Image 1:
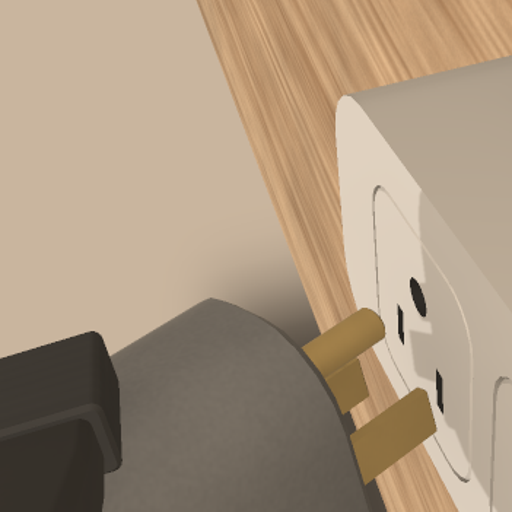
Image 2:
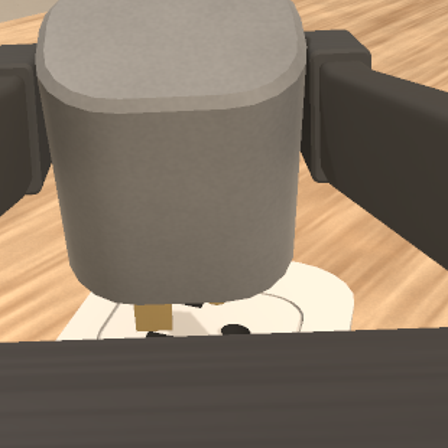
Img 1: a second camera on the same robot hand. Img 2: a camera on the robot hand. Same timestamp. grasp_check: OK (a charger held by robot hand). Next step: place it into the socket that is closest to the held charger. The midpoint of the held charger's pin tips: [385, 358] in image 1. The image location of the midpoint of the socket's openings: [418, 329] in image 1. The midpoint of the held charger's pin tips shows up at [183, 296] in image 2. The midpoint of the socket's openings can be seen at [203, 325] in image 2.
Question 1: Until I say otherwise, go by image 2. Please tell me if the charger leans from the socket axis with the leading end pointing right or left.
right
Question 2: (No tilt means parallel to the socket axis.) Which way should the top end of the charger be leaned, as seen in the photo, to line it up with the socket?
Right
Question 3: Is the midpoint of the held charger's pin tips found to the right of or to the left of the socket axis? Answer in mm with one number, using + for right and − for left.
-4
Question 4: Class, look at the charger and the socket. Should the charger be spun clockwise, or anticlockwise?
clockwise
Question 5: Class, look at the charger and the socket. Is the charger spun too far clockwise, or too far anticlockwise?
anticlockwise
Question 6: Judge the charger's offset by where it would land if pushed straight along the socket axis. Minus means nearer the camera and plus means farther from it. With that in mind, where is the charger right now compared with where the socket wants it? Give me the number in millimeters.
+1 mm
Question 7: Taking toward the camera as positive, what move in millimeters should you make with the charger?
1 mm
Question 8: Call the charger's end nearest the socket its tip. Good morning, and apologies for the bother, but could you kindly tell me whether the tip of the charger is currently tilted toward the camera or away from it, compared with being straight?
Away
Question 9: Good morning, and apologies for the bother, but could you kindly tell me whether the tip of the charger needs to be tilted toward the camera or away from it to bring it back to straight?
Toward
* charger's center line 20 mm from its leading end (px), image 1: [271, 437]
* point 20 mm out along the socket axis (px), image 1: [272, 364]
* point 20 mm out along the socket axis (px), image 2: [211, 222]
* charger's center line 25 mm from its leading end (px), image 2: [178, 202]
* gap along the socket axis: 5 mm
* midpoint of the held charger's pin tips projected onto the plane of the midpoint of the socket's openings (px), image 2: [181, 320]
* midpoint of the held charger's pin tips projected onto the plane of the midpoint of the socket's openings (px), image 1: [419, 350]
